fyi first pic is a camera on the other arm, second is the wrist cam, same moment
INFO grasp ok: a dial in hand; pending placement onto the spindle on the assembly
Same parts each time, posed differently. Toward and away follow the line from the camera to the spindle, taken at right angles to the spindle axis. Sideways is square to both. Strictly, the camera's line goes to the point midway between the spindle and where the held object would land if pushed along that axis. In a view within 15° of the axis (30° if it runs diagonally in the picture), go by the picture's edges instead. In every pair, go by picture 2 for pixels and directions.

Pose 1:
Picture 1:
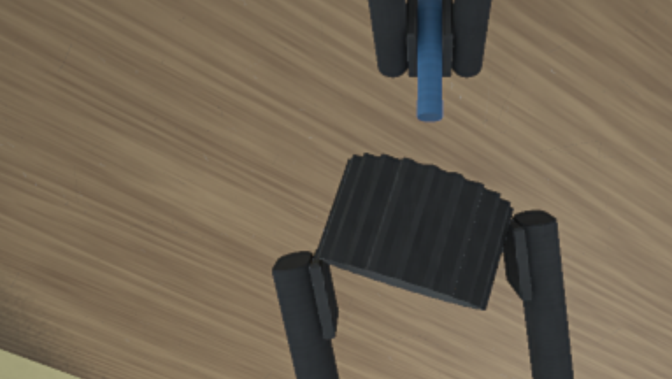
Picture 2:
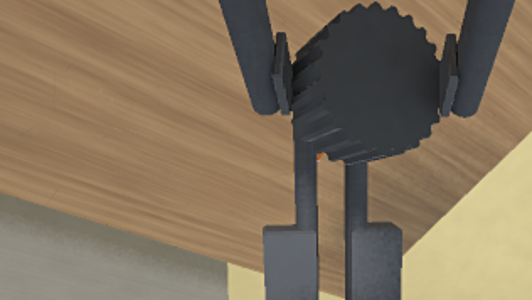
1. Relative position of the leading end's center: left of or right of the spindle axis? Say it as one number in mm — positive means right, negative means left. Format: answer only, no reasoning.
1
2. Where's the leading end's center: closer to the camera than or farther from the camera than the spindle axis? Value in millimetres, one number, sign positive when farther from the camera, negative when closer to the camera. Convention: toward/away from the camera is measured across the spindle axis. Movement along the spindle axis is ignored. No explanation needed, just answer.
-2
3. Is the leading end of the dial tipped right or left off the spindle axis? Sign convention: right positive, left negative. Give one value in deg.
-14
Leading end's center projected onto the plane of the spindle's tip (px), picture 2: [338, 112]
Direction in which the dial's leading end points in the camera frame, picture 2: [-0.46, -0.02, 0.89]

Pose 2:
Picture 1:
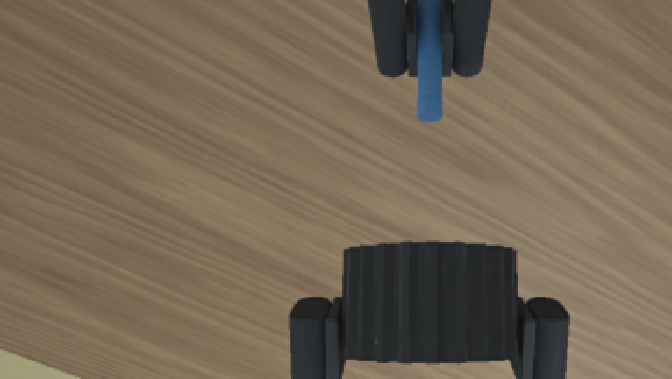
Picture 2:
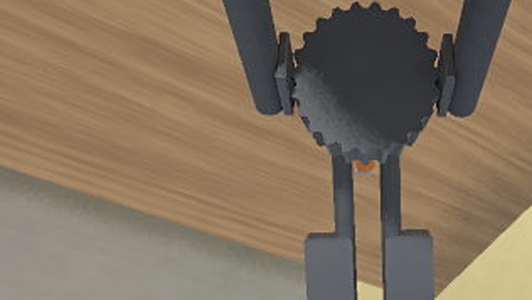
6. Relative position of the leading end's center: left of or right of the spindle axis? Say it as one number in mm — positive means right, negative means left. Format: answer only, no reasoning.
0
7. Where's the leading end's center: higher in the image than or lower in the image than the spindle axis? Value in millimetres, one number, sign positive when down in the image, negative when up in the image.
0
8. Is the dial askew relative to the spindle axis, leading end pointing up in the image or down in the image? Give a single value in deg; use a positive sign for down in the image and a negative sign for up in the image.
0
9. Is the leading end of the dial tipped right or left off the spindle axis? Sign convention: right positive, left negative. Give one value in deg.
0
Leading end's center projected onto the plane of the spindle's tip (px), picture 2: [365, 122]
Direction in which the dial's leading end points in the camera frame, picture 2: [0.00, -0.02, 1.00]

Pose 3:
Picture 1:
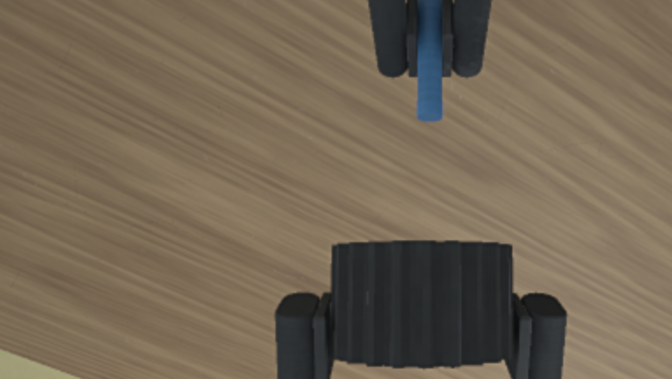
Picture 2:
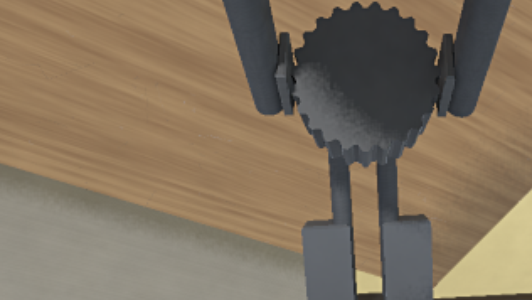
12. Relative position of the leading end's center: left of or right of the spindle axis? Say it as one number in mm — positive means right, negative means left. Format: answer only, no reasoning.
2
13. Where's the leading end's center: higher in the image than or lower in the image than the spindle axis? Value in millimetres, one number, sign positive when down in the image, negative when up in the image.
5
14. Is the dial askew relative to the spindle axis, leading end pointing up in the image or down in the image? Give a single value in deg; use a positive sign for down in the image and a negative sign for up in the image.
4
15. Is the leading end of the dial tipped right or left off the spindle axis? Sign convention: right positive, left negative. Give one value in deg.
0
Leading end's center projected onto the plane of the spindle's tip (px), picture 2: [365, 122]
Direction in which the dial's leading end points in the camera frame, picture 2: [0.00, 0.03, 1.00]

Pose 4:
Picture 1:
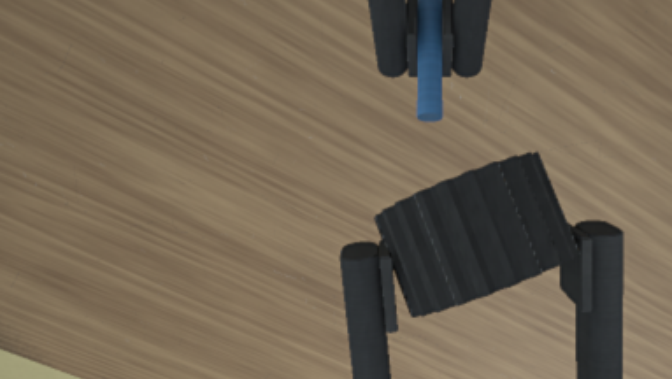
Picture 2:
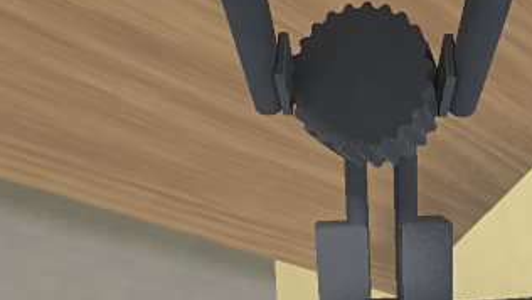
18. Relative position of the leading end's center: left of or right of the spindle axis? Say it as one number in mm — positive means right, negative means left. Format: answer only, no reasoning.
-2
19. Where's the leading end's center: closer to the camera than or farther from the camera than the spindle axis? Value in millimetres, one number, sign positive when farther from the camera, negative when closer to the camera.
-7
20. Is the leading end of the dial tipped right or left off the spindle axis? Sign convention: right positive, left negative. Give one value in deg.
21
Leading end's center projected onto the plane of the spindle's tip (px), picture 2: [371, 116]
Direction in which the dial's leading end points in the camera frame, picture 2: [0.27, 0.04, 0.96]

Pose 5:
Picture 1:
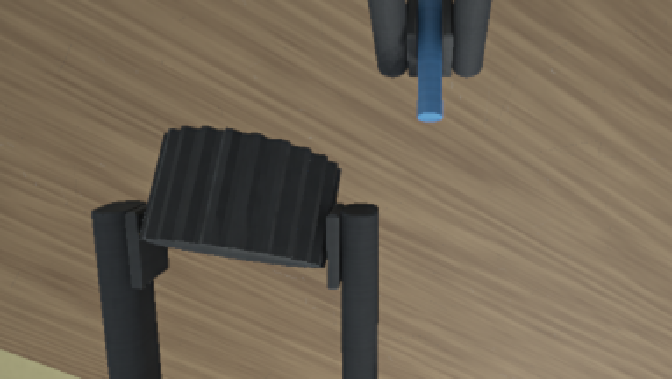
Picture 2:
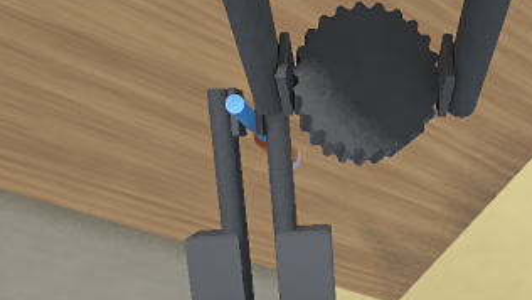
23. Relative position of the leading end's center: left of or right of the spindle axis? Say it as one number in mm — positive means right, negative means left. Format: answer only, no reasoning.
30
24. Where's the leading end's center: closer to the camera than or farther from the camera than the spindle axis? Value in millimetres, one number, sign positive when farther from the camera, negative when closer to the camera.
-18
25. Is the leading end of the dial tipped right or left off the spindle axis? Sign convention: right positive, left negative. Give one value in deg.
-7
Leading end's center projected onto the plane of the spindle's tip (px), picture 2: [358, 108]
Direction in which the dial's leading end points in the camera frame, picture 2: [-0.13, -0.02, 0.99]

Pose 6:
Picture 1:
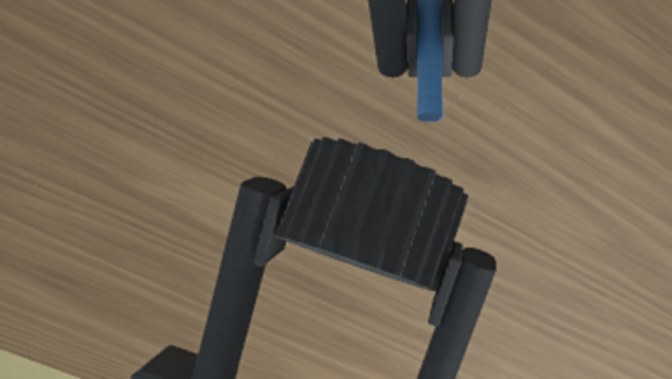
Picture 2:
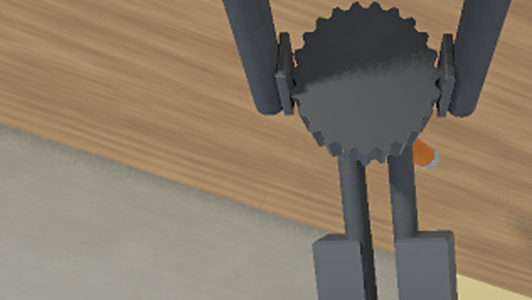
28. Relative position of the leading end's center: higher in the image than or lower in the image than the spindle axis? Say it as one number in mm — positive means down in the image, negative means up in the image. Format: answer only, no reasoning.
-5
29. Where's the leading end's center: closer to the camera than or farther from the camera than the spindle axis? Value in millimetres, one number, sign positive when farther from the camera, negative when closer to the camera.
-6
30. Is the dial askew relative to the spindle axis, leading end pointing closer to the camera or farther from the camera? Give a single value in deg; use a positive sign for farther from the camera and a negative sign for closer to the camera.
15
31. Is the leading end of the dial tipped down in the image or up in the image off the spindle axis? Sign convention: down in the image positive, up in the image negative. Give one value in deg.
11
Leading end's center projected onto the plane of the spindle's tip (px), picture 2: [378, 109]
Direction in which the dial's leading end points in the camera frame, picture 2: [0.00, -0.02, 1.00]
